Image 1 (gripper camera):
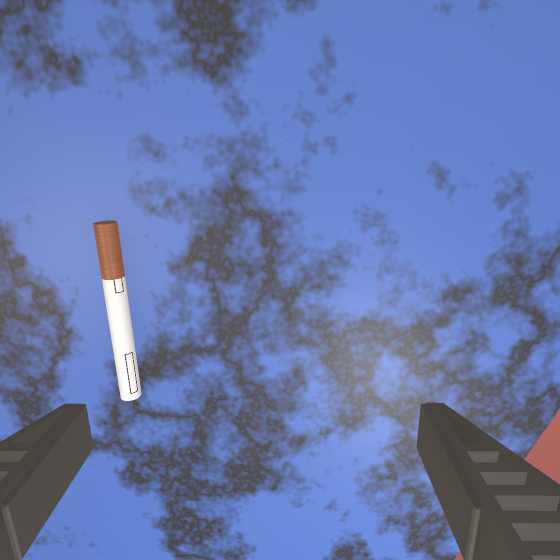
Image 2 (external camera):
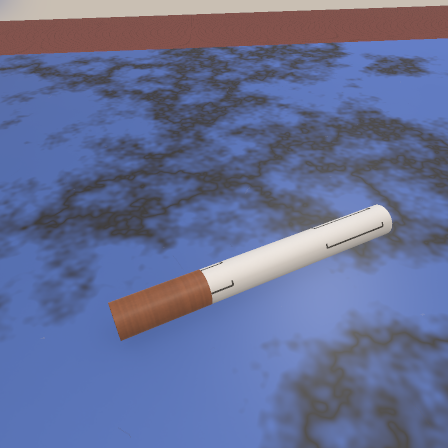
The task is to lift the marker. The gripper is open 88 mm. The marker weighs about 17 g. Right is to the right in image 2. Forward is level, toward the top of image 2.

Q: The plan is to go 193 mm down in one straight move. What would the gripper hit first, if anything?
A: Nothing
